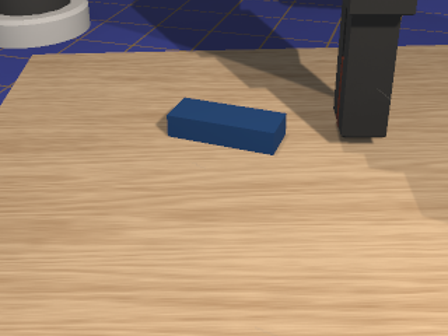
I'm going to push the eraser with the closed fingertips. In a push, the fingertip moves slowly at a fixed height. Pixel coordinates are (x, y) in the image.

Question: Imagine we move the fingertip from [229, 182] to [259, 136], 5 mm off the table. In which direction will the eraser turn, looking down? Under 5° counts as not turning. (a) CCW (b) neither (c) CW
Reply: a
